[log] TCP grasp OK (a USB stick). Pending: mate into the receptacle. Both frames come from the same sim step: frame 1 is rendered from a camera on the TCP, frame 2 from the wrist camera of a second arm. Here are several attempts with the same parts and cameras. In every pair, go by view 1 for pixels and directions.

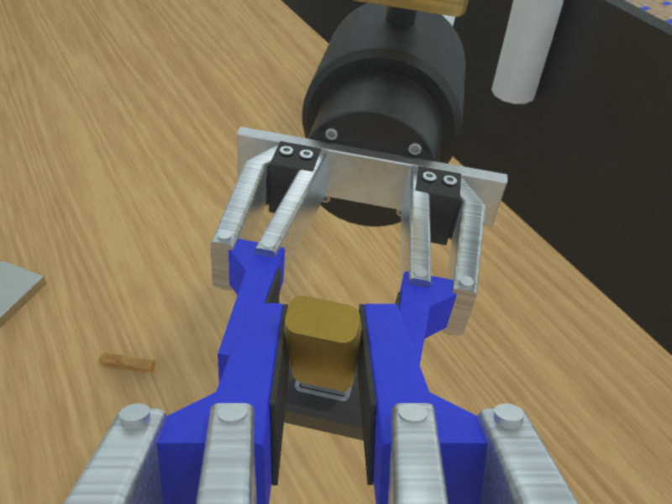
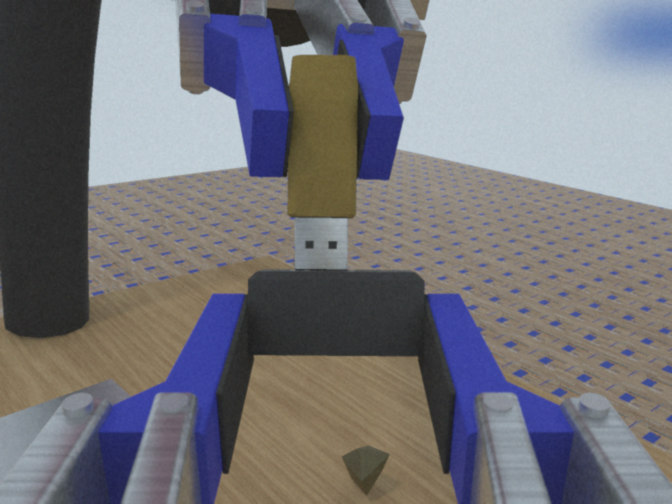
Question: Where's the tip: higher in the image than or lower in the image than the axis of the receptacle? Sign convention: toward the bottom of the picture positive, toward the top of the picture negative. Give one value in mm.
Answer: 0.1

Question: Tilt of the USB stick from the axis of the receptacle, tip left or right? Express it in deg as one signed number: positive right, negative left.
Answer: 0.4

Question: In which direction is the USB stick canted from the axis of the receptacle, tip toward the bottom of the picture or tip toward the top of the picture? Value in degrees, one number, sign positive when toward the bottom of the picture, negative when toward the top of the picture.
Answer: 0.1

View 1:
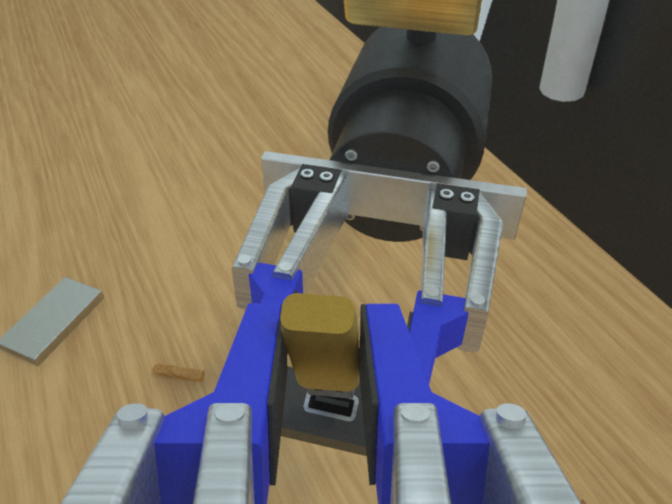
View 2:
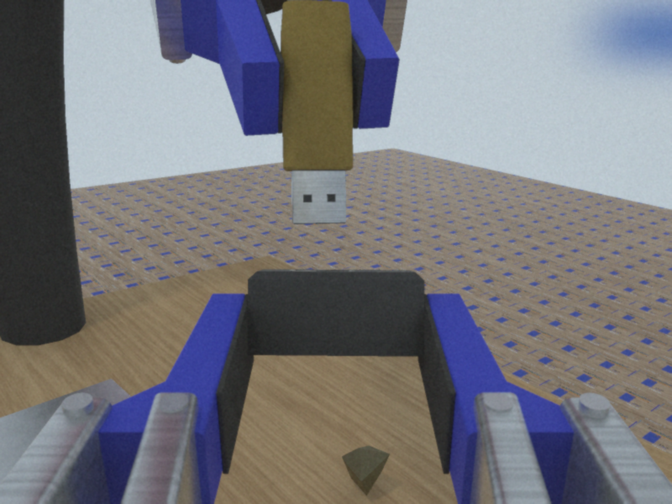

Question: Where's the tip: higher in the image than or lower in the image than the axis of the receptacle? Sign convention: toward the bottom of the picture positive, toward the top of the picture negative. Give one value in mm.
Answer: -1.5

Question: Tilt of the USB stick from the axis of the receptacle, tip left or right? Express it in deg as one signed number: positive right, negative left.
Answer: -1.9

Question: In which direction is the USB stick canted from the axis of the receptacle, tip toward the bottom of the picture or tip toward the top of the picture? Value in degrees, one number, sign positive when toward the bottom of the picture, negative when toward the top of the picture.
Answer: 3.3

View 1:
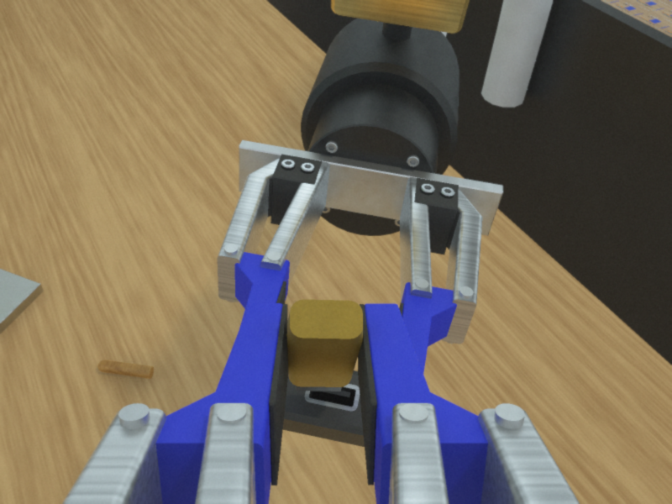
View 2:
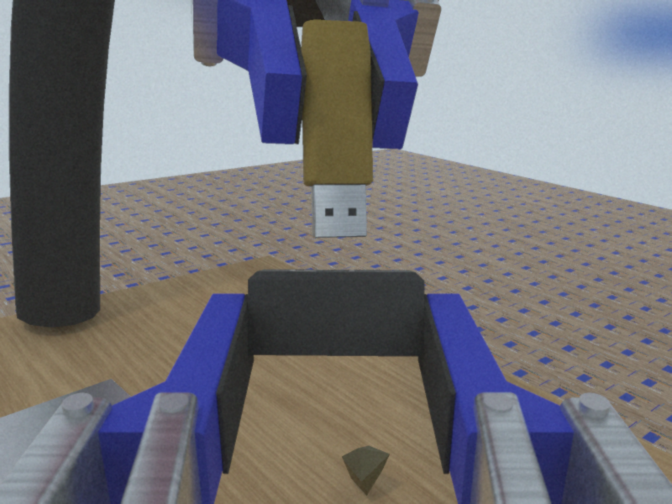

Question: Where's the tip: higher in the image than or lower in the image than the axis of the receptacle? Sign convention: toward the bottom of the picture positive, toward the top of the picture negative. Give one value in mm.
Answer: -1.0

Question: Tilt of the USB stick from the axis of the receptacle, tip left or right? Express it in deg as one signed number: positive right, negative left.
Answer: -1.7

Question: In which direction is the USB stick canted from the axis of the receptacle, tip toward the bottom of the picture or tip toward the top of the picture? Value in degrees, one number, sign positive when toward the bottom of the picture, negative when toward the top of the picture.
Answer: 0.1

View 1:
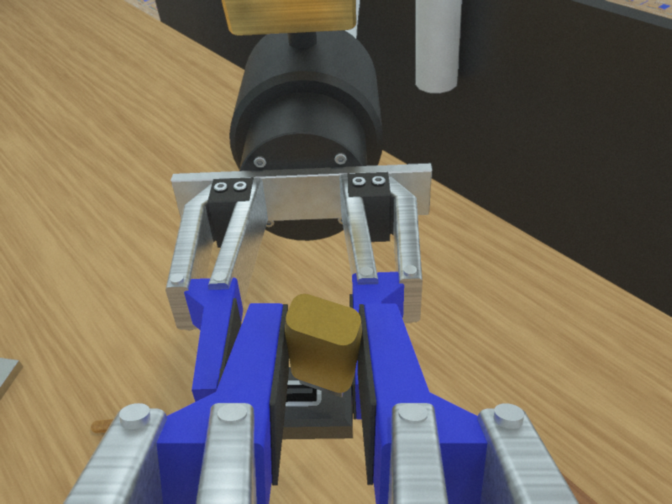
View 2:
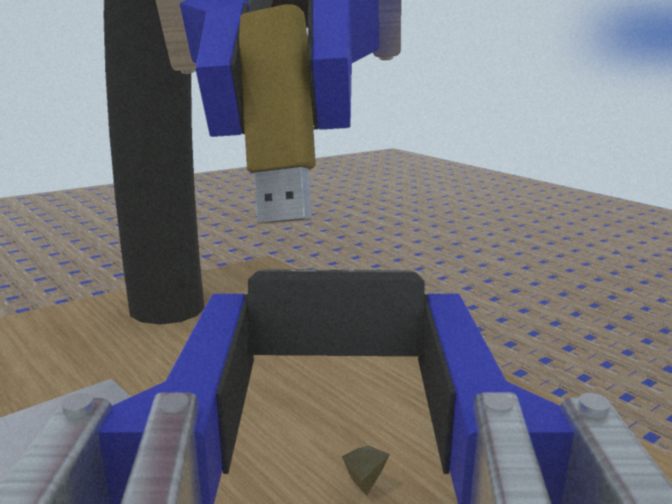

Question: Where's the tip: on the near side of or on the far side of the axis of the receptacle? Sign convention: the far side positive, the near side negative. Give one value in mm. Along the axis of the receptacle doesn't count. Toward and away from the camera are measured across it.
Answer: -3.0

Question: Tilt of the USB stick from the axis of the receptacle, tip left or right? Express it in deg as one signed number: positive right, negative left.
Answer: -3.3

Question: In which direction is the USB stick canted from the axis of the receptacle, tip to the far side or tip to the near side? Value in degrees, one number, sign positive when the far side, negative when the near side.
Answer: 2.6
